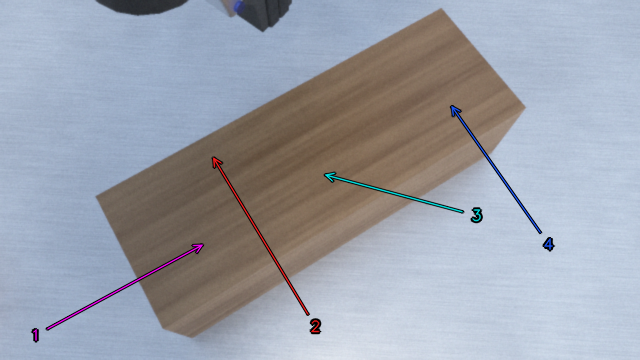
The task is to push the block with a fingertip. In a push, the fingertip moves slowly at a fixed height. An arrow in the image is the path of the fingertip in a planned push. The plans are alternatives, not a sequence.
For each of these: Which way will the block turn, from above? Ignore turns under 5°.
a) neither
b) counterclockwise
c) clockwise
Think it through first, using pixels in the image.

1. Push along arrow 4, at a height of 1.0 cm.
Center of mass: [317, 171]
Path: [540, 232] to [452, 106]
Looking along the push, its line passes 7.7 cm right of the center of mass.
Pushing on the right turns it counterclockwise.
Answer: b

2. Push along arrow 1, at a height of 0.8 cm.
Center of mass: [317, 171]
Path: [47, 328] to [201, 245]
Looking along the push, its line passes 0.1 cm left of the center of mass.
That leaves almost no lever to turn it.
Answer: a
